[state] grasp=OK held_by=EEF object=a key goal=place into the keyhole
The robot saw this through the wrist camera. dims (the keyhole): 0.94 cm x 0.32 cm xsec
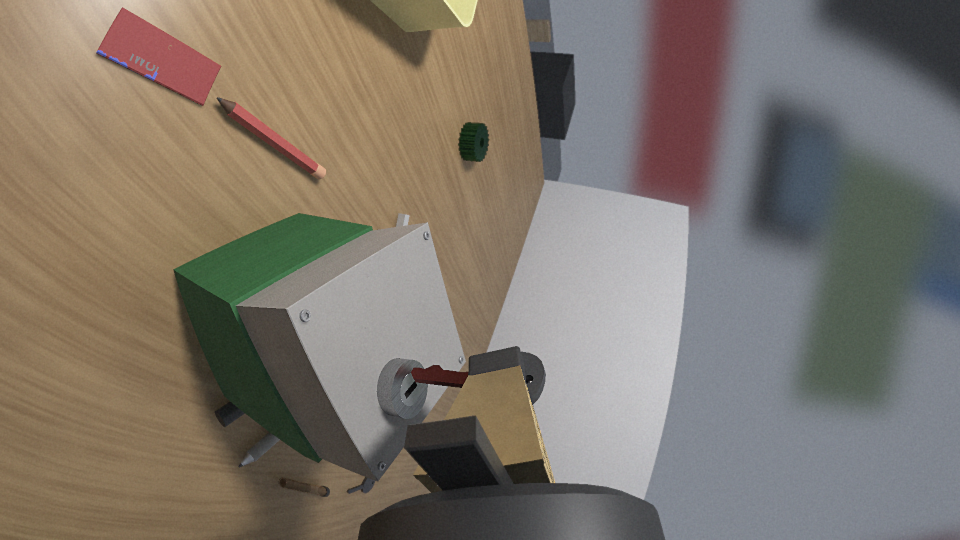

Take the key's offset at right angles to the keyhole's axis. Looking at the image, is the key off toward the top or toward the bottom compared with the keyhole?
It's off toward the top of the image.
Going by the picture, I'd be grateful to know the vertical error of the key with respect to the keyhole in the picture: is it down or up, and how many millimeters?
Up, 8 mm
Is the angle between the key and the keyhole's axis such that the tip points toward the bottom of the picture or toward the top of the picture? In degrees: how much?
0°
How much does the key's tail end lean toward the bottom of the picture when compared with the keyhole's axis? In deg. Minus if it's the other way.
0
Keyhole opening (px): (410, 389)
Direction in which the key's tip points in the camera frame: [-0.90, 0.05, 0.43]
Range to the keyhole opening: 16.1 cm
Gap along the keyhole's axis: 1 mm
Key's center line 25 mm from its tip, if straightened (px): (463, 377)
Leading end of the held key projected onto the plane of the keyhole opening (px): (411, 371)
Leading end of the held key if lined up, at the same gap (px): (412, 389)
